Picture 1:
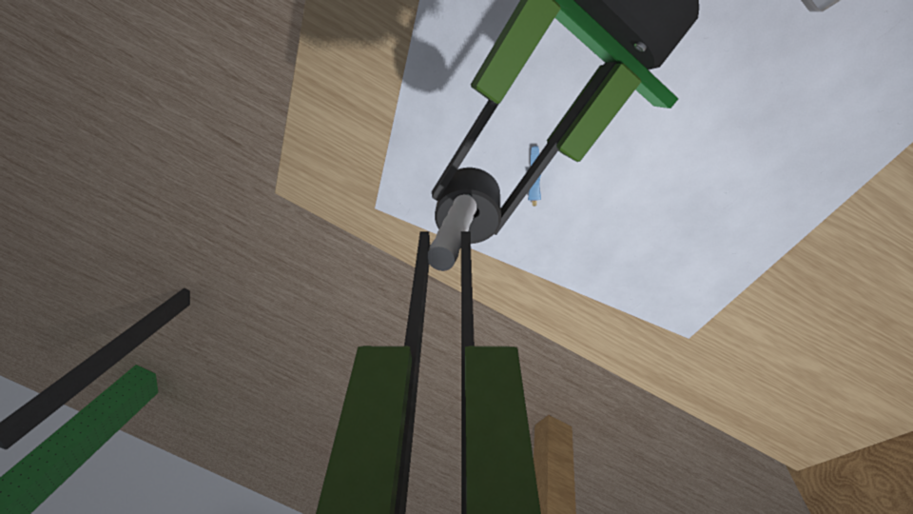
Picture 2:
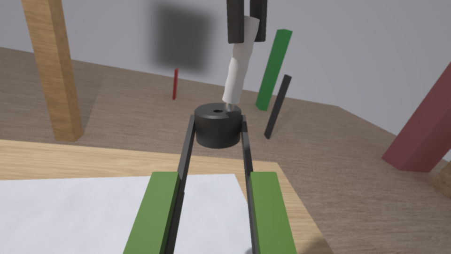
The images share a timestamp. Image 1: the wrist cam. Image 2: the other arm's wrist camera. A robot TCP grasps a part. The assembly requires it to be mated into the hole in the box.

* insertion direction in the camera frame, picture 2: [0.00, 0.92, 0.40]
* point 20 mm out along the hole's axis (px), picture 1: [471, 236]
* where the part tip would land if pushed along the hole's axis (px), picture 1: [467, 197]
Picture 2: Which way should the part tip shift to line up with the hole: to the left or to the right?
left
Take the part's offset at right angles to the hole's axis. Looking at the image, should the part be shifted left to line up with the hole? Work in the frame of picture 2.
Yes
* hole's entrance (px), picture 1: [472, 212]
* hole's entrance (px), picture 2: [218, 111]
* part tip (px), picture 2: [228, 109]
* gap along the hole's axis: 3 mm
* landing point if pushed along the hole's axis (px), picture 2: [228, 113]
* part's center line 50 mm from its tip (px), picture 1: [444, 251]
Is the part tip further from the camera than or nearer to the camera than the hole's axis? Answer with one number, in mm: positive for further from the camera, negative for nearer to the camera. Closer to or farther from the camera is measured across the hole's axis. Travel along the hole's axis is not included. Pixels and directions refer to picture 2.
-6
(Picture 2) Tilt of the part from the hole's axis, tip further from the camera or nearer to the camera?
further
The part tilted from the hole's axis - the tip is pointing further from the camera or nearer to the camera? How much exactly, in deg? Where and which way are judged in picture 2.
further, 4 deg
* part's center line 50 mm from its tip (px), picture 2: [247, 29]
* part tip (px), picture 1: [467, 200]
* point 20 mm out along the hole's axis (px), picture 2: [217, 83]
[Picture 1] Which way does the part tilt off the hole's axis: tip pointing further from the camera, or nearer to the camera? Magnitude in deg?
further, 10 deg
